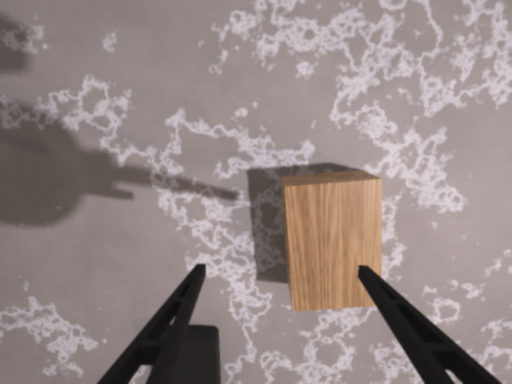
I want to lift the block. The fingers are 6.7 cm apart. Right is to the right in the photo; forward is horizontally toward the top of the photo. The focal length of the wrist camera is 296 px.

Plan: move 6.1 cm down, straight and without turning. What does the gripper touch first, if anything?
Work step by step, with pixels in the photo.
Path of the gripper's tip: (281, 270) to (275, 224)
Height above the table: 8.8 cm to 2.7 cm
After 5.5 cm, a finger hits the block at (335, 232).
Answer: The block

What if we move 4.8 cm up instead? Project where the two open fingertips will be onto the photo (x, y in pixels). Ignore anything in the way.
(176, 348) and (412, 352)

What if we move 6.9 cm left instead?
(50, 268) and (200, 269)

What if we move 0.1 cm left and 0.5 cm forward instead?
(204, 259) and (357, 261)

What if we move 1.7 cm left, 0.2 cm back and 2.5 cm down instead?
(182, 249) and (310, 250)

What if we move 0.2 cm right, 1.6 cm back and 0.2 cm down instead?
(211, 299) and (357, 301)

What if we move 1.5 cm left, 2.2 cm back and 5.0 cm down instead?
(197, 262) and (305, 263)

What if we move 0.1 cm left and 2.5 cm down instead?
(211, 246) and (340, 248)

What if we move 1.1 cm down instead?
(209, 259) and (350, 260)
